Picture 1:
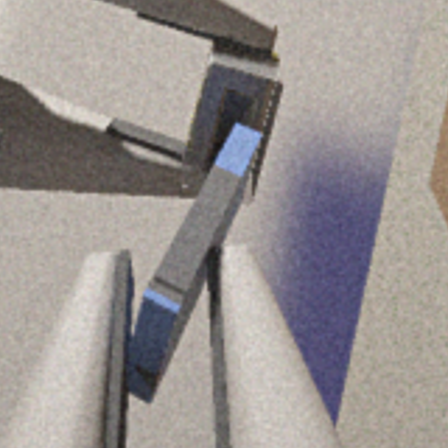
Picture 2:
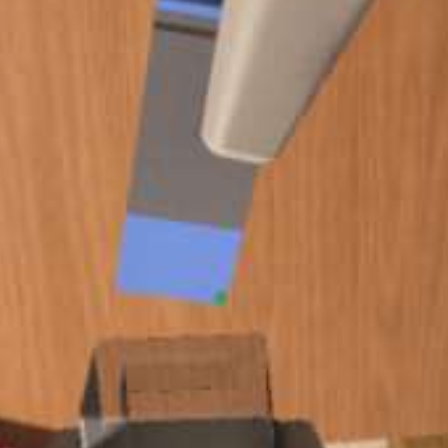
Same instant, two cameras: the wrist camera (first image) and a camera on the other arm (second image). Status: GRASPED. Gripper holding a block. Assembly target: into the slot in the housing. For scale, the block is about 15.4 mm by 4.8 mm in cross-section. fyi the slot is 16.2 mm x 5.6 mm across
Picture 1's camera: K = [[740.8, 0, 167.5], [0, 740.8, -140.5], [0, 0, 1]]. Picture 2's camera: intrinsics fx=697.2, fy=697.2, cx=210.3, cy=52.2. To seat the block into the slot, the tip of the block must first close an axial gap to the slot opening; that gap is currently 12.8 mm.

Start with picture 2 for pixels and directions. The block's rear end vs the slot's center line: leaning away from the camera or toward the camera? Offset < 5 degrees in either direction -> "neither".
Toward
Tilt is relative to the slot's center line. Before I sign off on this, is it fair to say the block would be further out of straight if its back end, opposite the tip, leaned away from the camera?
No
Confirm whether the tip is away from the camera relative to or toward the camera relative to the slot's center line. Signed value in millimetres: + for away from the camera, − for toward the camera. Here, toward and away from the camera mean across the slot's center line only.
2.0
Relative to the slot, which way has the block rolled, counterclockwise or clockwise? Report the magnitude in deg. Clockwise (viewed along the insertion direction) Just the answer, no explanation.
Clockwise, 1 degree
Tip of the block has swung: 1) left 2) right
1
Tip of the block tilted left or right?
Left
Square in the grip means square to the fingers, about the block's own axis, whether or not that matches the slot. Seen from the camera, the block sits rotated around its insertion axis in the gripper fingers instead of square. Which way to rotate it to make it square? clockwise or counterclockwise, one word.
counterclockwise
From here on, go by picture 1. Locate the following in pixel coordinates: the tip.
(239, 163)
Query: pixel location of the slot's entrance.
(230, 134)
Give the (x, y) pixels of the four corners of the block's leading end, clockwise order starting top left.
(237, 122), (262, 133), (241, 203), (217, 192)
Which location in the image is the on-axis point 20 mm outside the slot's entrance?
(227, 178)
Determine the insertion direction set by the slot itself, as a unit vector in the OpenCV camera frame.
[0.11, -0.01, 0.99]
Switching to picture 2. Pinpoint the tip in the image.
(171, 286)
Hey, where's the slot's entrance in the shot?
(177, 371)
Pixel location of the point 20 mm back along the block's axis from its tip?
(193, 175)
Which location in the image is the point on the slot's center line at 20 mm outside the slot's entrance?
(168, 248)
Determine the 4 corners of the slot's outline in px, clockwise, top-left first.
(123, 359), (233, 355), (234, 383), (119, 387)
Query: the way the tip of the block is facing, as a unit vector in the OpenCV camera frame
[-0.16, 0.87, 0.47]
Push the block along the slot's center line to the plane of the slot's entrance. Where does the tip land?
(177, 361)
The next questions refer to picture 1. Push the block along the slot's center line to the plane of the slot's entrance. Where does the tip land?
(239, 136)
